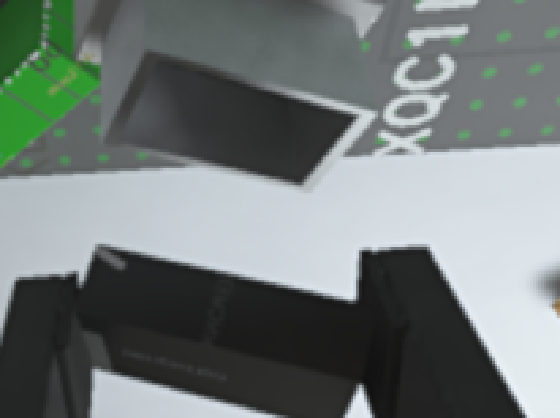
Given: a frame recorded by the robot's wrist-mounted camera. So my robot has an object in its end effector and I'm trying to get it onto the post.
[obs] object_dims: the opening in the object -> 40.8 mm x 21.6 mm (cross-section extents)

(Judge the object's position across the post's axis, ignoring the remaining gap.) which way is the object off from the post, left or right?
left
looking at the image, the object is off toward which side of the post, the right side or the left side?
the left side
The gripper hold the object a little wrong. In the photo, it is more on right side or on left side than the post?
Left side
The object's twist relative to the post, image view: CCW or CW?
CCW
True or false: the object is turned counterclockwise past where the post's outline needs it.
True
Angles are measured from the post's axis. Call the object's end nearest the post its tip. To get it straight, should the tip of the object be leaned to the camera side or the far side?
Lean it 5° to the far side.
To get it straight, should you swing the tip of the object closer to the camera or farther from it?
farther
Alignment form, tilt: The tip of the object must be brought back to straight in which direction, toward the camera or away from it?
The tip must be brought back 5° away from the camera.
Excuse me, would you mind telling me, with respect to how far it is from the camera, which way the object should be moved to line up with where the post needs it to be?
Nearer the camera
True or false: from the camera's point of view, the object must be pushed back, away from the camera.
False
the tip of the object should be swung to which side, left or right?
left
